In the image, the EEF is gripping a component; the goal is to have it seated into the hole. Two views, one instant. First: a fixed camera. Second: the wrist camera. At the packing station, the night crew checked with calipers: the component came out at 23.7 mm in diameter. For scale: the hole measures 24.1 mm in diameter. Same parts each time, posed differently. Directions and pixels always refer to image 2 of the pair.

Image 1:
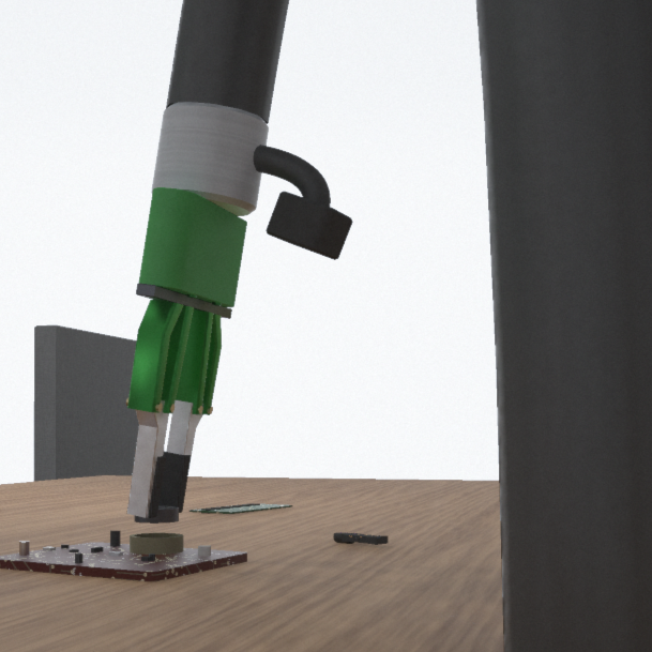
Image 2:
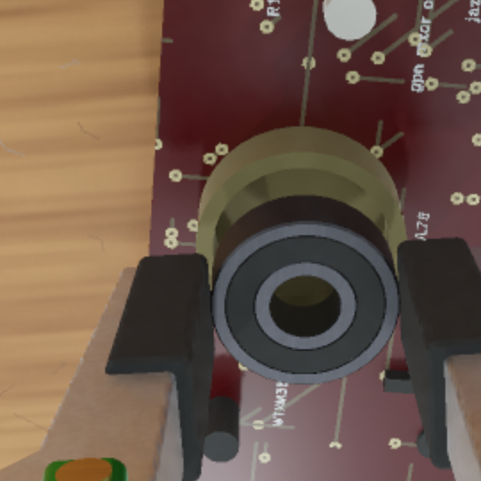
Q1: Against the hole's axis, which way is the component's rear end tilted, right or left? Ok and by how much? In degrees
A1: 0 degrees

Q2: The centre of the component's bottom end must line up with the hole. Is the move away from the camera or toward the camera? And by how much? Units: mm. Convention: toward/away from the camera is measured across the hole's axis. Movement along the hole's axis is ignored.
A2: 0.0 mm

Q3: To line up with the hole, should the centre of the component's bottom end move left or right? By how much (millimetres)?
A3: 0.0 mm

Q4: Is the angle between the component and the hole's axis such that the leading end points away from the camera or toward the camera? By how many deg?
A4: 0 degrees

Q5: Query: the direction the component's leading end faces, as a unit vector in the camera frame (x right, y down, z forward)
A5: [0.00, -0.40, 0.92]

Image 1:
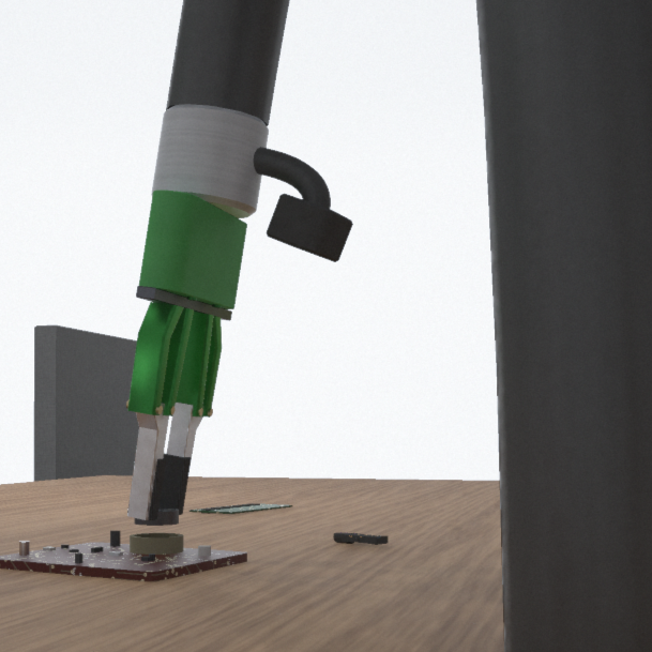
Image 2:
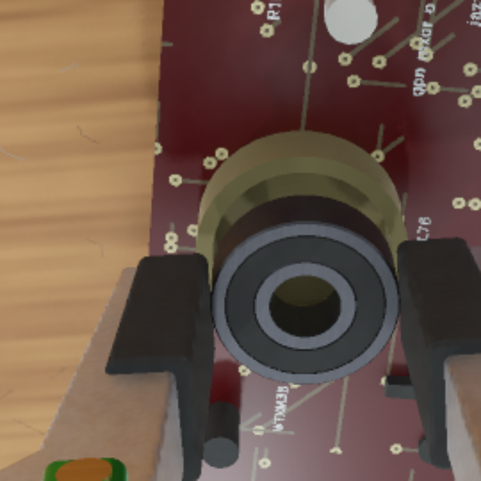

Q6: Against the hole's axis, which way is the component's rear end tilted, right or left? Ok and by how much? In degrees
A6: 0 degrees

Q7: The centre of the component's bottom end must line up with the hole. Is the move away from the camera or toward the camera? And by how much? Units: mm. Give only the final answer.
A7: Away, 0.1 mm

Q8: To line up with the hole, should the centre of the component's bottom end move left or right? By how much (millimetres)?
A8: 0.0 mm

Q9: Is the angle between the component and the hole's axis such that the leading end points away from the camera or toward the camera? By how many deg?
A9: 0 degrees

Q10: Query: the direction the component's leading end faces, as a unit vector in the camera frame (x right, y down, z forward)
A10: [0.01, -0.40, 0.92]

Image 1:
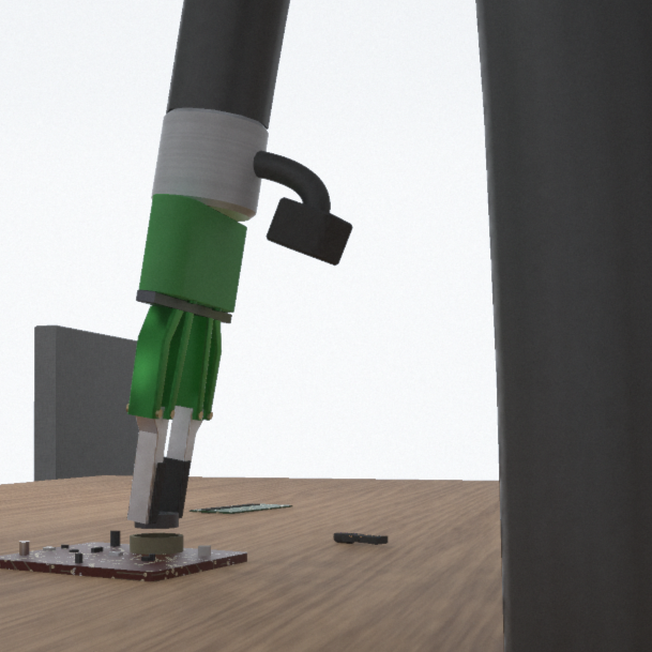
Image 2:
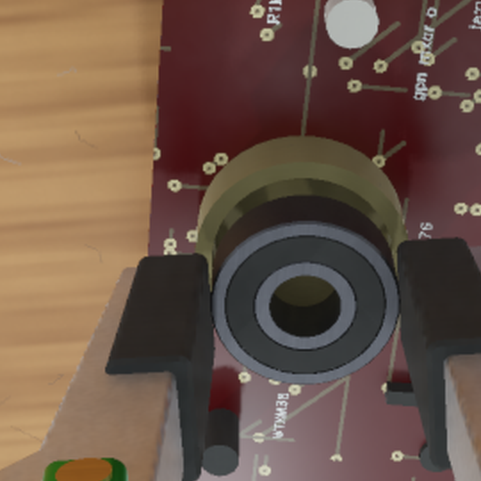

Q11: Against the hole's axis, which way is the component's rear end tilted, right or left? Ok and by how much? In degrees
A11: 0 degrees

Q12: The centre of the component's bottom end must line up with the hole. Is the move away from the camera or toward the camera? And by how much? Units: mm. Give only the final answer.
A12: 0.0 mm

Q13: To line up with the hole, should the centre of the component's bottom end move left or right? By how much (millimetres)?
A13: 0.0 mm

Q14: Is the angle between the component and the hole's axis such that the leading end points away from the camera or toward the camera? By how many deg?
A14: 0 degrees

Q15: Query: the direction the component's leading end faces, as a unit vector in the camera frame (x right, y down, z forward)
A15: [0.01, -0.40, 0.92]

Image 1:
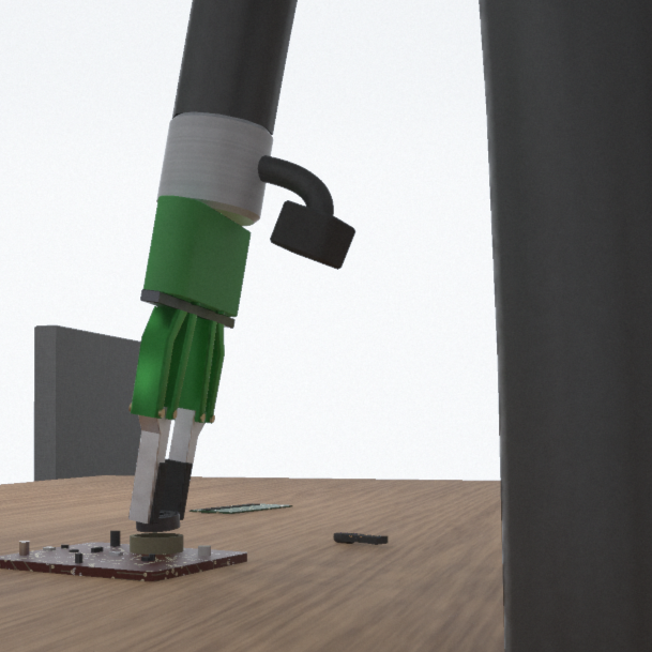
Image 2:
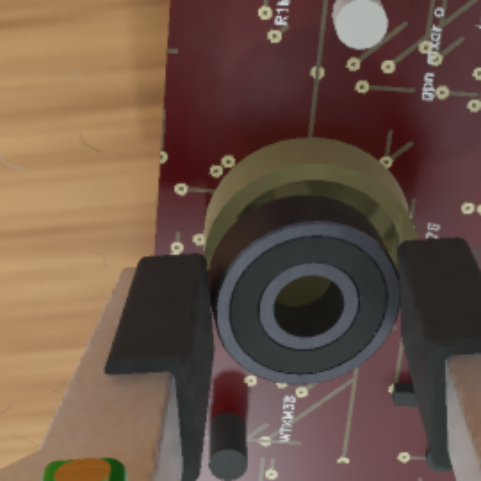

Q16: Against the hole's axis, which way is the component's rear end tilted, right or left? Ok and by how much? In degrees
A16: Right, 7 degrees

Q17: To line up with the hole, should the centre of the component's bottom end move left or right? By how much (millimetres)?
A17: Right, 2.0 mm

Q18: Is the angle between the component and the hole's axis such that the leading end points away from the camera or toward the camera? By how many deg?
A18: Toward, 1 degree

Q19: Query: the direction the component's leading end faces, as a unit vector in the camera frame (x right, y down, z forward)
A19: [-0.14, -0.40, 0.90]

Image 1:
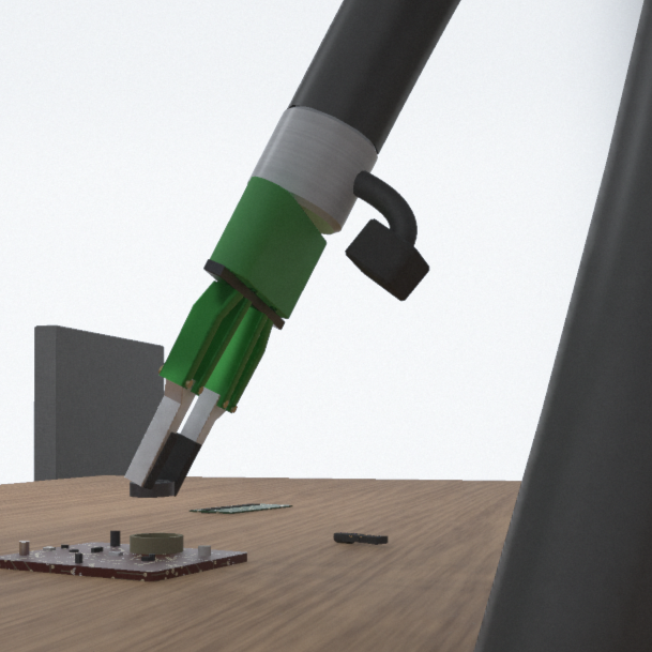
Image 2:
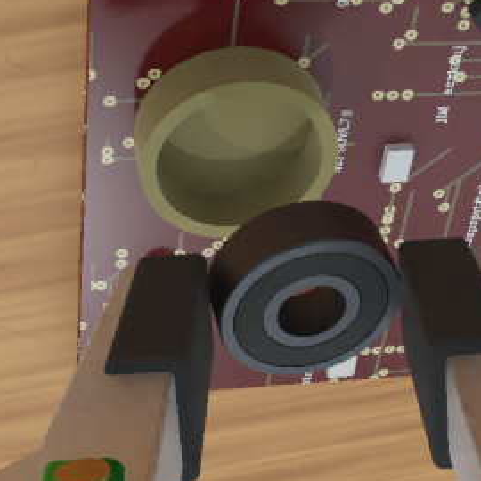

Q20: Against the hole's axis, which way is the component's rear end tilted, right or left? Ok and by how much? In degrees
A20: Right, 3 degrees

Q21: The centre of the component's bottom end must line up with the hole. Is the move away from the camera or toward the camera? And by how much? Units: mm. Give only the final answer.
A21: Toward, 1.6 mm

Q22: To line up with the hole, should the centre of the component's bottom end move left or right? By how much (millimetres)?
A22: Left, 3.4 mm

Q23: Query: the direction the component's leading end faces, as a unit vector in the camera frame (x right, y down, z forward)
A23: [-0.22, -0.61, 0.76]

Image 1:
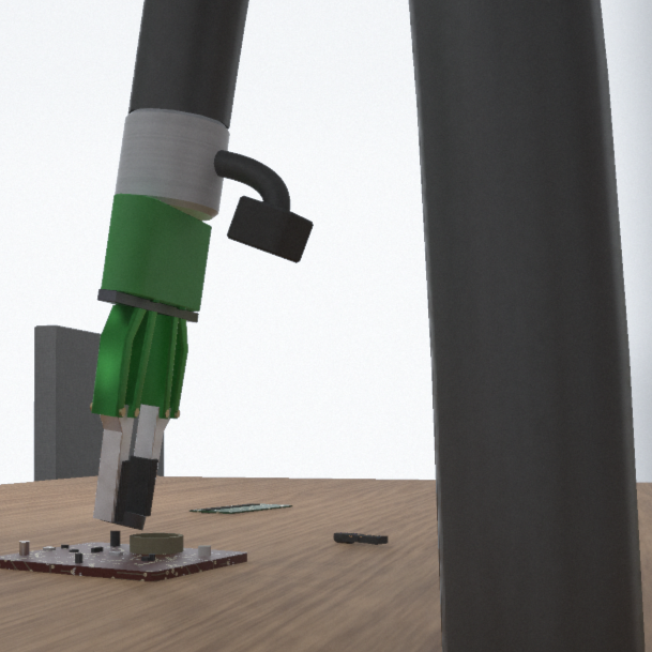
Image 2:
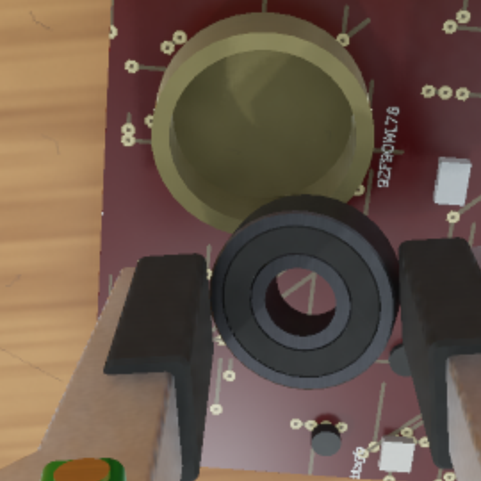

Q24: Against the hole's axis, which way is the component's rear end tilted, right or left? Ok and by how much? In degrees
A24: Left, 12 degrees

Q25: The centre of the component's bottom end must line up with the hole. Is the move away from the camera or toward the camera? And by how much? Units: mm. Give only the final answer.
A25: Toward, 18.3 mm

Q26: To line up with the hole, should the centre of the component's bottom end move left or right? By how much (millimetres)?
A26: Left, 5.4 mm

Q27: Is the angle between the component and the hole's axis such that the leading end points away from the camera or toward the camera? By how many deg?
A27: Away, 10 degrees

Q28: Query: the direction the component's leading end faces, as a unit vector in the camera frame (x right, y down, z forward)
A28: [0.23, -0.23, 0.94]
